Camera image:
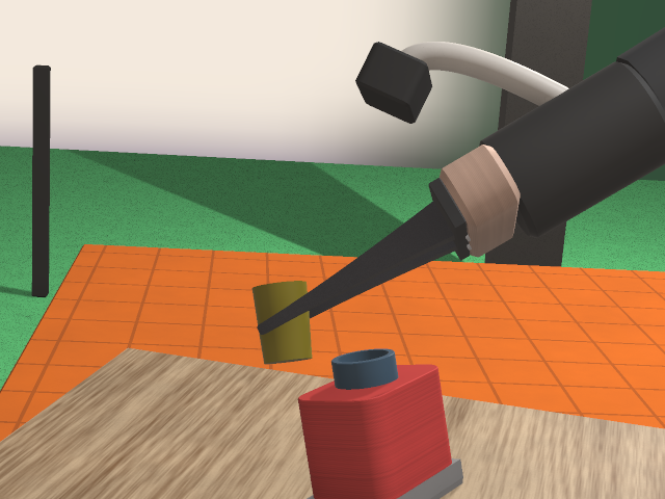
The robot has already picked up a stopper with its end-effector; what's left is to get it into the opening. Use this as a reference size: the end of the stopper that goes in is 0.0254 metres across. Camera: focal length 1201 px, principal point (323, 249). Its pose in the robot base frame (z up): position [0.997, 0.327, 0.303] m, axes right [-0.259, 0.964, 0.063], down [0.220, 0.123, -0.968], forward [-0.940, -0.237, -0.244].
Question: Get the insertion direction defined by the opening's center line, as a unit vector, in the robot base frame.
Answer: [0.09, 0.25, -0.96]
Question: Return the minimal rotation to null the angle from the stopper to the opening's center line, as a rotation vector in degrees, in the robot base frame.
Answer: [-2, 13, 3]
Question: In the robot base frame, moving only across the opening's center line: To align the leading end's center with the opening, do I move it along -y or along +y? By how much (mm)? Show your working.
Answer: Move right ≈ 36.4 mm, along [-0.30, 0.93, 0.21]
Move to the far side ≈ 9.3 mm, along [-0.95, -0.27, -0.16]
y: 36.4 × 0.93 + 9.3 × -0.27 = 31.3 mm
Answer: 31.3 mm +y
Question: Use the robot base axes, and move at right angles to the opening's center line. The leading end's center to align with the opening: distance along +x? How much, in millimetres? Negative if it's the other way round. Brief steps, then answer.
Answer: Move right ≈ 36.4 mm, along [-0.30, 0.93, 0.21]
Move to the far side ≈ 9.3 mm, along [-0.95, -0.27, -0.16]
x: 36.4 × -0.3 + 9.3 × -0.95 = -19.8 mm
Answer: -19.8
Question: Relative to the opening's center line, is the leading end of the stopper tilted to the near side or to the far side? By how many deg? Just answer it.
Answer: 13° to the near side
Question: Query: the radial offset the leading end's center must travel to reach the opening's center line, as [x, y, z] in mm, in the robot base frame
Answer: [-19.8, 31.3, 6.2]
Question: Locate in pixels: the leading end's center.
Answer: (288, 361)
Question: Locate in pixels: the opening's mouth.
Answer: (362, 355)
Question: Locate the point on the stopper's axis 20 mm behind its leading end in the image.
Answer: (283, 320)
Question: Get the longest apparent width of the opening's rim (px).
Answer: 52
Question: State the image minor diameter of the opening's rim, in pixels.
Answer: 10
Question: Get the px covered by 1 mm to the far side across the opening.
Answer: 0.4
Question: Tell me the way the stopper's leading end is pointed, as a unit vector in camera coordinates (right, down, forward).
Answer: [0.12, 0.98, -0.14]
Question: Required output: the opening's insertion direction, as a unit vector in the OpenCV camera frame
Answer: [0.15, 0.98, 0.09]
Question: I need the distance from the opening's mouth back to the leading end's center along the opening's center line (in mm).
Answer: 4.9
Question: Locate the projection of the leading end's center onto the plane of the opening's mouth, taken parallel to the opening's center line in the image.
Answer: (289, 371)
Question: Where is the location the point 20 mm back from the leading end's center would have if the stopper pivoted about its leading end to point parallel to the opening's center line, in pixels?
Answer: (281, 320)
